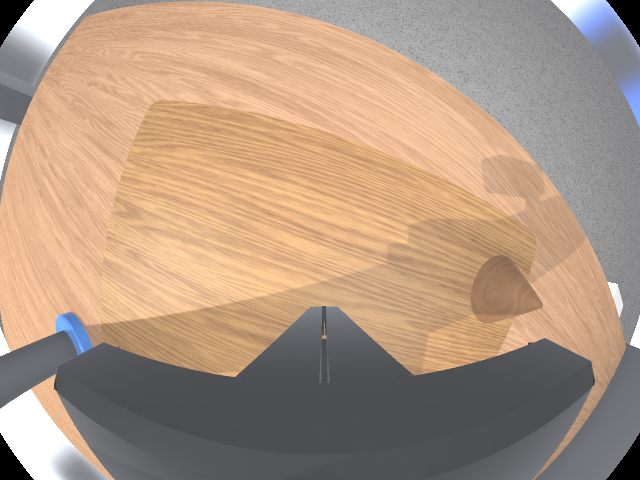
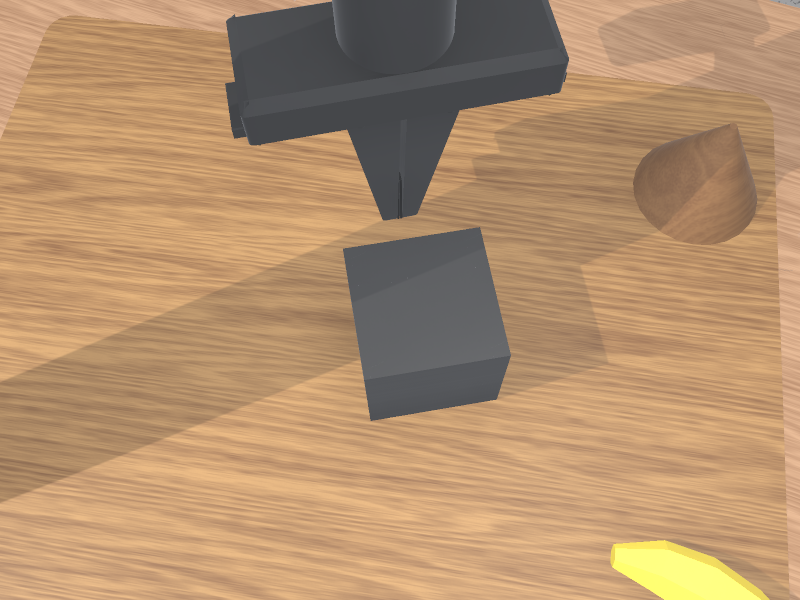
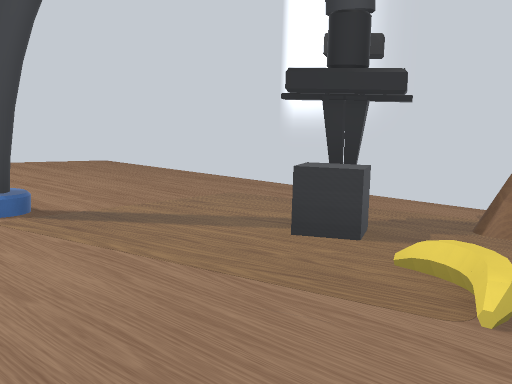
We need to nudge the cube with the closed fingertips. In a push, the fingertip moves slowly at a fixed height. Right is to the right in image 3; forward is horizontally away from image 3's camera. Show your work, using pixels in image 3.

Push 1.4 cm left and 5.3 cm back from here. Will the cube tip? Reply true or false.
Center of mass: (332, 198)
Path: (341, 198) to (334, 205)
The push is 2.4 cm up, and the edge of the base is 3.0 cm past the center of mass.
Tipping takes table friction over about 1.2, and most tables have less.
Answer: false
